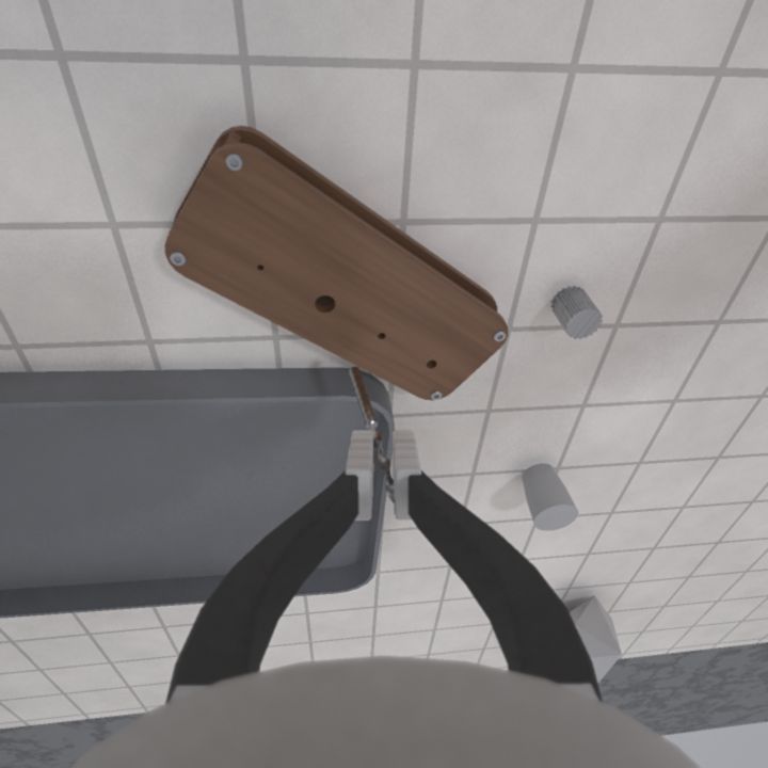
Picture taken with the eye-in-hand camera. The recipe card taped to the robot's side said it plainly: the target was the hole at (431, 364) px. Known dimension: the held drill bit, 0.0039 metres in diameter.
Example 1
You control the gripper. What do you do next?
Swing the held drill bit's back end 7 deg to the left and 6 deg toward the viewer, pivoting on its leading end. Shift the held drill bit 28.8 mm to the right and 12.9 mm away from the viewer. Then push it straight in.
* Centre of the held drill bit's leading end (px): [353, 369]
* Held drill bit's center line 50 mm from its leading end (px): [391, 485]
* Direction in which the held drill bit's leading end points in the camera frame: [-0.26, -0.70, 0.66]
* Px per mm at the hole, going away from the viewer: 1.9
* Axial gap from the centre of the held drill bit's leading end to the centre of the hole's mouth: 8.9 mm
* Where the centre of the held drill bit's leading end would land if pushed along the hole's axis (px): [351, 354]
